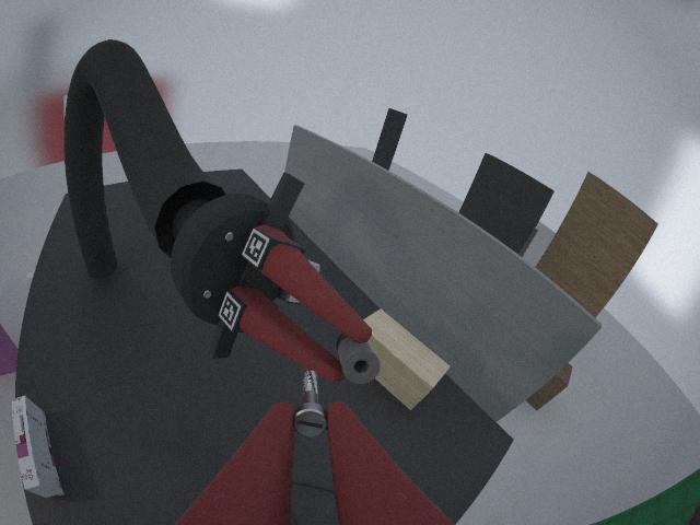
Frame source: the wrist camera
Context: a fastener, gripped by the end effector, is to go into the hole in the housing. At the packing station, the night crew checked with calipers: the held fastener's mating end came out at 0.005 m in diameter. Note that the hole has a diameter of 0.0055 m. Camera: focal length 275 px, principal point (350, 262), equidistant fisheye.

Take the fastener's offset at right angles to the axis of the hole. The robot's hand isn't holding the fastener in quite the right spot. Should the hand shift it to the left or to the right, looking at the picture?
It should shift it to the right.
